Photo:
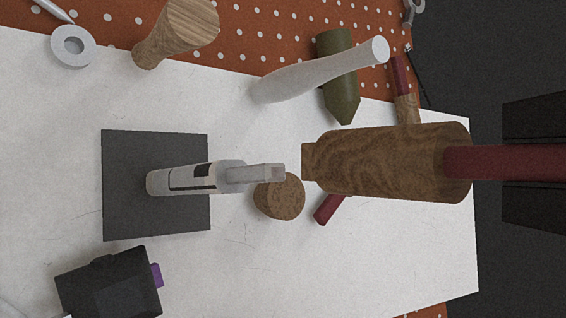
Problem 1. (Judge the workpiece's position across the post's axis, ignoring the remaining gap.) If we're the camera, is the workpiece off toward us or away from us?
toward us
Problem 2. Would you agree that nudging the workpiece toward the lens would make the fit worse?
Yes
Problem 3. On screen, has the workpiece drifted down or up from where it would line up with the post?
Up
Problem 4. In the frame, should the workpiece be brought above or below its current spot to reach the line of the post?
Below
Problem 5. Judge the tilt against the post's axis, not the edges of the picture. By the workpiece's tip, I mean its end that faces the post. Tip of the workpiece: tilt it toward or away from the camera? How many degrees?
Away, 2°
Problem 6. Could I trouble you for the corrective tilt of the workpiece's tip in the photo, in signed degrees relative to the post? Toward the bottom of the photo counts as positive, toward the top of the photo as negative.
+5°
